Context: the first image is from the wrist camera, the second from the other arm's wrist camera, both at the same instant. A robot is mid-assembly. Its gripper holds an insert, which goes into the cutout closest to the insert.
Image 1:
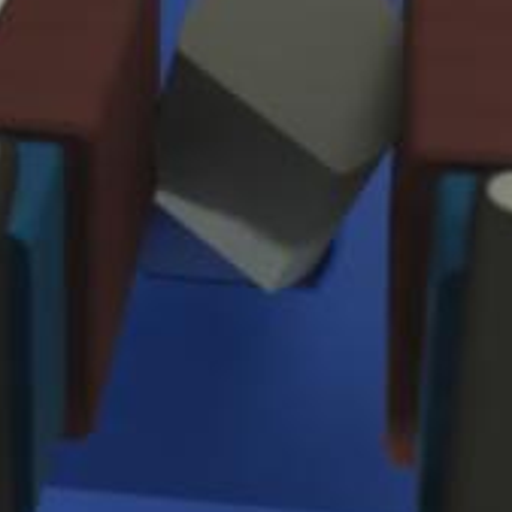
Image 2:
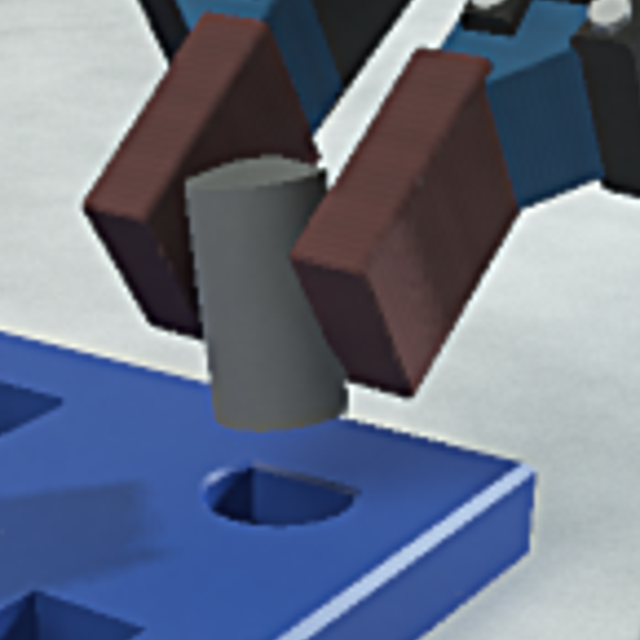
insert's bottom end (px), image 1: [238, 194]
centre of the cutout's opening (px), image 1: [237, 218]
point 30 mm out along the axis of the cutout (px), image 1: [238, 91]
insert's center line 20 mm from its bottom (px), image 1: [275, 111]
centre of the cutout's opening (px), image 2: [278, 491]
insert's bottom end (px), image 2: [286, 407]
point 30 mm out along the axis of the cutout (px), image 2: [282, 269]
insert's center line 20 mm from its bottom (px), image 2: [269, 253]
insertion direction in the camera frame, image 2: [0.04, 0.84, 0.54]
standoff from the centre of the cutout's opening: 11.2 mm
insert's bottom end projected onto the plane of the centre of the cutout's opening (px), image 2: [284, 486]
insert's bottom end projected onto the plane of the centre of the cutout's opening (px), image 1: [237, 236]
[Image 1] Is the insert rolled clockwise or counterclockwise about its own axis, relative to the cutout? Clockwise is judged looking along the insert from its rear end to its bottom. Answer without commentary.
clockwise
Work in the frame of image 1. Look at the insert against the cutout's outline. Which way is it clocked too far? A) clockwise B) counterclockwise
A
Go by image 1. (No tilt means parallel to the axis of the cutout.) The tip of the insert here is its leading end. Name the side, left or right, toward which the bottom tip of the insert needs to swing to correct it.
right
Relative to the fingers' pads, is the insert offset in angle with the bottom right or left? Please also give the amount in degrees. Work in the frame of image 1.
11° left
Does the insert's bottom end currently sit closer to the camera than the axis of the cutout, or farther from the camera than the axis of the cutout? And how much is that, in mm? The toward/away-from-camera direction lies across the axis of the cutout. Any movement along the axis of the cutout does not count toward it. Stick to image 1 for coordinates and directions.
1.8 mm closer
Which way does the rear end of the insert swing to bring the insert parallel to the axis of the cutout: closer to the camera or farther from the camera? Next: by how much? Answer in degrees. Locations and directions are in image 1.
1° farther
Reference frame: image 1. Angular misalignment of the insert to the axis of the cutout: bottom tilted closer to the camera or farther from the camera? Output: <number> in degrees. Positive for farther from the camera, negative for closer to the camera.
1
